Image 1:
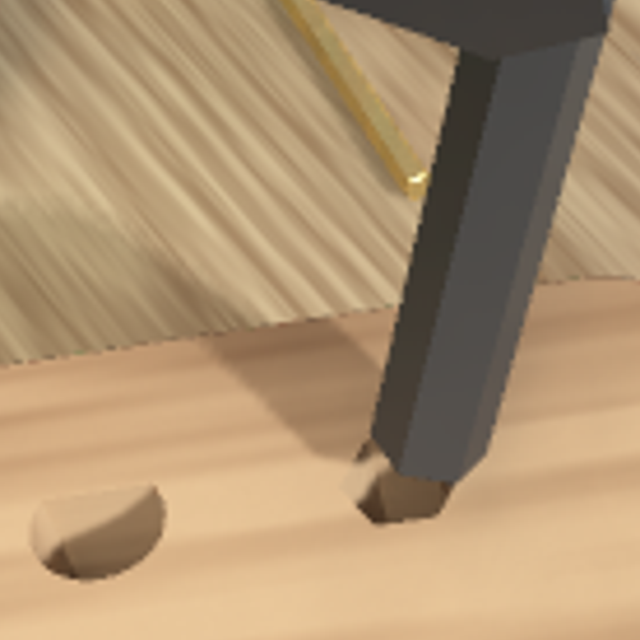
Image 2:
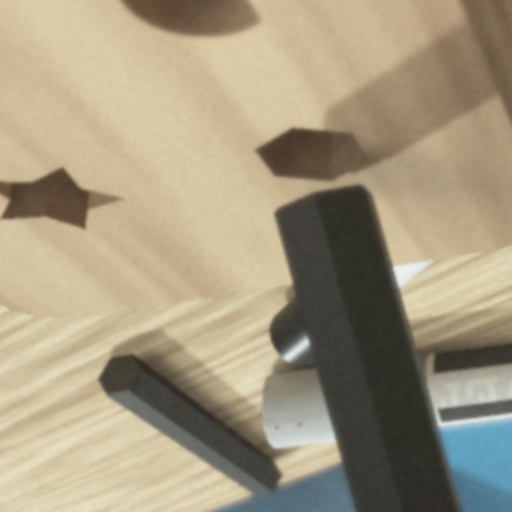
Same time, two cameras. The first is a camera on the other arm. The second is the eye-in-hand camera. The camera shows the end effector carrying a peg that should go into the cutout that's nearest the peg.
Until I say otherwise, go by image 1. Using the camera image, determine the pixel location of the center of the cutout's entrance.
(401, 477)

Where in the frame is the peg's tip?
(427, 447)

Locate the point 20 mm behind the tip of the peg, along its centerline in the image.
(483, 229)

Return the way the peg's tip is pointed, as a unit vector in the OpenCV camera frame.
[-0.25, 0.66, 0.71]

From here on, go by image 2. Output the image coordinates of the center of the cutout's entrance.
(312, 155)

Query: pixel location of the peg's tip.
(323, 199)

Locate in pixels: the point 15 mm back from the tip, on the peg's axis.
(371, 373)

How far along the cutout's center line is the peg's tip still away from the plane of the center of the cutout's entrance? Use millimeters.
3.0 mm

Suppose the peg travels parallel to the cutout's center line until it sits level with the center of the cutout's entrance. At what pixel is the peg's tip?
(322, 168)

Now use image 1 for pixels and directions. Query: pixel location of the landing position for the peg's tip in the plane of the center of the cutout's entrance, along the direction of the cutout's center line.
(433, 472)

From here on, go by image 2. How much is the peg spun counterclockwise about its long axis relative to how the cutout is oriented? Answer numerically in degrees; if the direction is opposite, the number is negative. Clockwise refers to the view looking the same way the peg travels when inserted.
-6.2

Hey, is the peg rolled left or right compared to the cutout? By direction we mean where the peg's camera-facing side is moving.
Right

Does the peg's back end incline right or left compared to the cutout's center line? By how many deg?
14.4° right

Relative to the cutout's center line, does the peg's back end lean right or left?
Right

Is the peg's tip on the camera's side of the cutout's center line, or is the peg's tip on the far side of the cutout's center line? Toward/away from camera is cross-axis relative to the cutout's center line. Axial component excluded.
Far side

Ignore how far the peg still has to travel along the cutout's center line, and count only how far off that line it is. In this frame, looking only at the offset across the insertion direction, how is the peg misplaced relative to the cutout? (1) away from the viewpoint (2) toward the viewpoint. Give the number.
1

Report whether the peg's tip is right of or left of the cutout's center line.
Right

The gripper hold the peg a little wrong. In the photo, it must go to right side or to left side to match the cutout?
Left side

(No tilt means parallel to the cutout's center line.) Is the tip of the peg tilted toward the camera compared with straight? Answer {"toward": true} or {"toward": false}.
{"toward": true}

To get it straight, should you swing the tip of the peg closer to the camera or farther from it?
farther

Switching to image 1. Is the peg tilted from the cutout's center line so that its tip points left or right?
Left

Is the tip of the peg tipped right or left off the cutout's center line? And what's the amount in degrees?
20.5° left
